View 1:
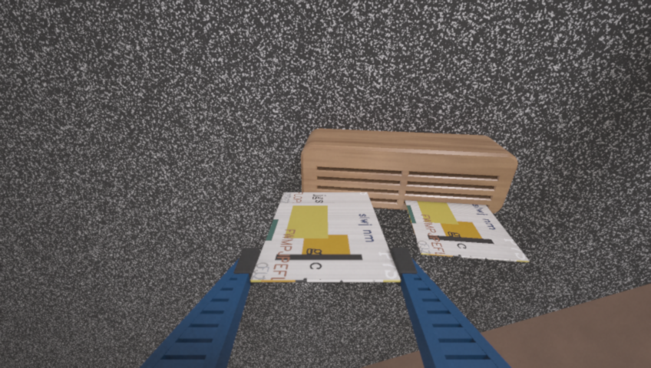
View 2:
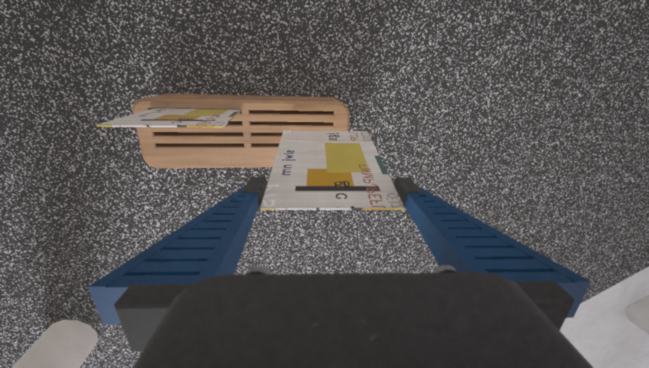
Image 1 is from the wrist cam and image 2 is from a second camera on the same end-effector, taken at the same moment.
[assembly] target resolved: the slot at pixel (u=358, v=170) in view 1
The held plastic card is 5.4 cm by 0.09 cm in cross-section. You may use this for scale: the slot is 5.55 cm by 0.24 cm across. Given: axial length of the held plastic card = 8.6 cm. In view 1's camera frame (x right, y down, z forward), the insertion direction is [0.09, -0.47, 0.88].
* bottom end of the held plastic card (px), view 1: [325, 192]
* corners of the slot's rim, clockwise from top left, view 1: [317, 167], [401, 171], [401, 174], [317, 170]
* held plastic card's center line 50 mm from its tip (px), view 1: [325, 231]
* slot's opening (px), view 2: [292, 145]
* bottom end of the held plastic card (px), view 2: [325, 131]
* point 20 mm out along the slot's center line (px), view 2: [293, 153]
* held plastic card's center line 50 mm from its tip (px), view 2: [329, 166]
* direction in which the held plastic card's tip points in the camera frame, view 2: [-0.03, -0.50, 0.86]
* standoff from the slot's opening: 10.8 mm
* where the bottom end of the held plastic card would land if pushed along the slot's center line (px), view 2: [323, 128]
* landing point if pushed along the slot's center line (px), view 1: [326, 184]
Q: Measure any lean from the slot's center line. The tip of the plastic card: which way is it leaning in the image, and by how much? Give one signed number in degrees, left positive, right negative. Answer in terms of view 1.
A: 5°
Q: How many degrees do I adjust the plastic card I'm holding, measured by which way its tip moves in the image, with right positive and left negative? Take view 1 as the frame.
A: 5°
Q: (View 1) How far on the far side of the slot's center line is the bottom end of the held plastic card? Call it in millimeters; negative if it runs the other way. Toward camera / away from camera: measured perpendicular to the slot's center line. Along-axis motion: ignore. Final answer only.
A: +12.5
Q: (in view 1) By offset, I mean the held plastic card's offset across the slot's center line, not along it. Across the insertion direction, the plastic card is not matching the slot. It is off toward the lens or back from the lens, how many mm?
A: Back from the lens, 12.5 mm.
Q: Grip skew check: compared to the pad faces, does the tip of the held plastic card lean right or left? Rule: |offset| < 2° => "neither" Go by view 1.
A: neither
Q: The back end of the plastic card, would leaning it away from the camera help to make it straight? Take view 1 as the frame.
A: Yes
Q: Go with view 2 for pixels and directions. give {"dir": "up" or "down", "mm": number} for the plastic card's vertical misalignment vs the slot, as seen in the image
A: {"dir": "up", "mm": 11.2}
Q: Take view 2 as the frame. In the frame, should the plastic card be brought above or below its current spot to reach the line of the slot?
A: Below
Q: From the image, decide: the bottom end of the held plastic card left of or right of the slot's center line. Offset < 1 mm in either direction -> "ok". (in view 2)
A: right
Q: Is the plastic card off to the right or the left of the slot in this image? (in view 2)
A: The right
